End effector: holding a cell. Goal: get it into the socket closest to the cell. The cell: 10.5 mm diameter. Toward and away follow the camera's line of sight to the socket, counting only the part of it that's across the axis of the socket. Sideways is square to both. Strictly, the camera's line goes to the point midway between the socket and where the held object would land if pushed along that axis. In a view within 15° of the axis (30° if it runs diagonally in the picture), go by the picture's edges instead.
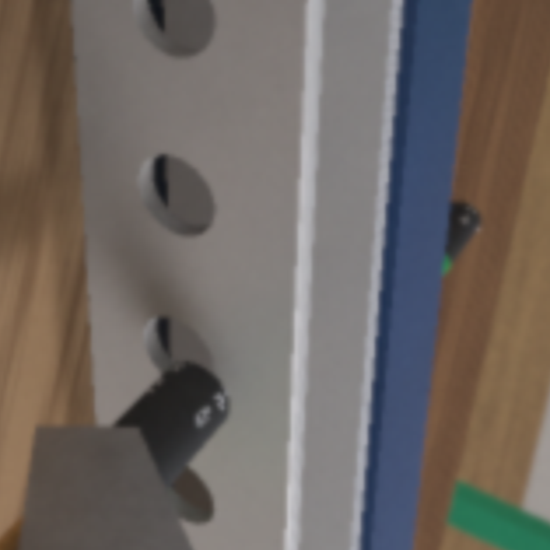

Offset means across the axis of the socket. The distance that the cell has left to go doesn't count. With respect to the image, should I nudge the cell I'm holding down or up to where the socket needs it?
up
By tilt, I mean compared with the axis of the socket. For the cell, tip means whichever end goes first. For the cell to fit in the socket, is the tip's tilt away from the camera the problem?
Yes
